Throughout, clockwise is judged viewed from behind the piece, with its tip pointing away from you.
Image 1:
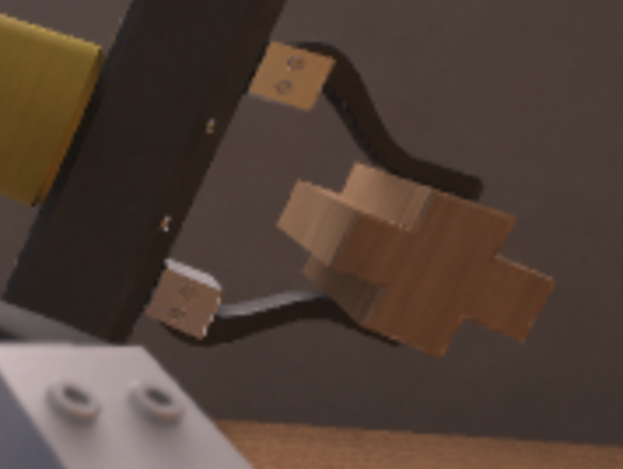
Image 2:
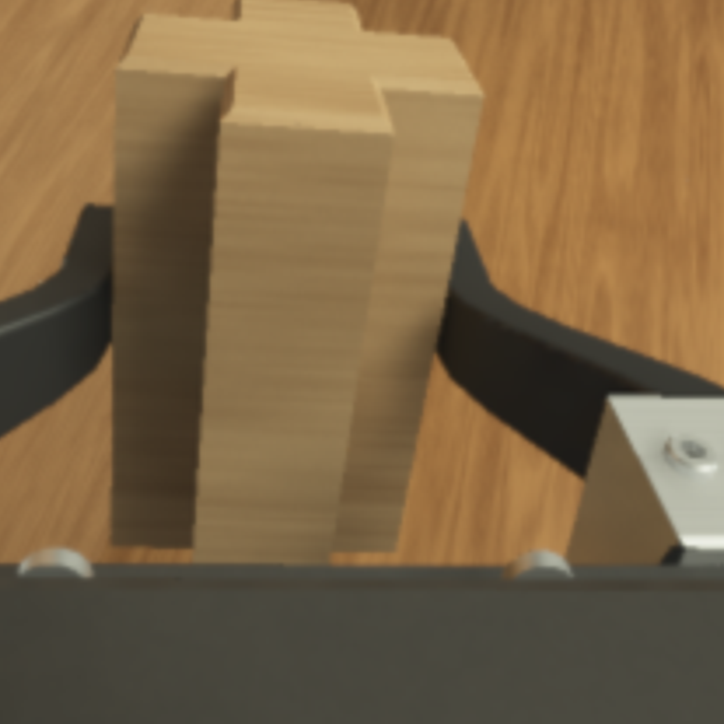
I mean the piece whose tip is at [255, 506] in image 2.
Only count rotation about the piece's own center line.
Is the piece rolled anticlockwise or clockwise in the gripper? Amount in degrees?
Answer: 0°
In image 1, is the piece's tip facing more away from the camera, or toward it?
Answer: Toward
